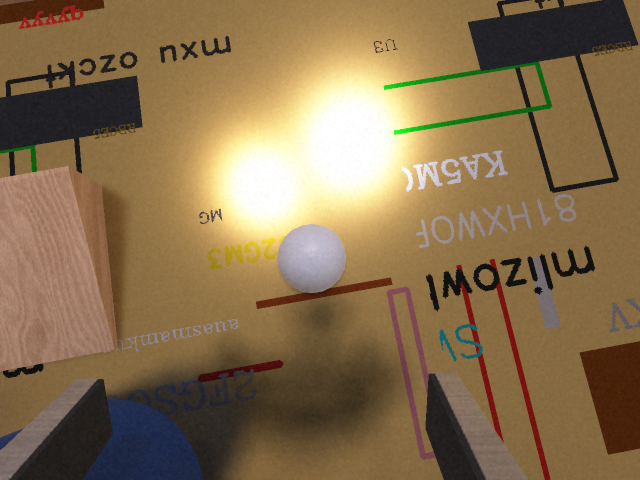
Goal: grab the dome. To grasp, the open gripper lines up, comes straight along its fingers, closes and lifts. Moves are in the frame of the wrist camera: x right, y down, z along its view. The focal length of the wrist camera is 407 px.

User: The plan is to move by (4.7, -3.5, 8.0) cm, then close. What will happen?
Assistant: A finger hits the dome on the way in.

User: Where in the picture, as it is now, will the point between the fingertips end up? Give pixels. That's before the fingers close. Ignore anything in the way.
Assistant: (389, 260)
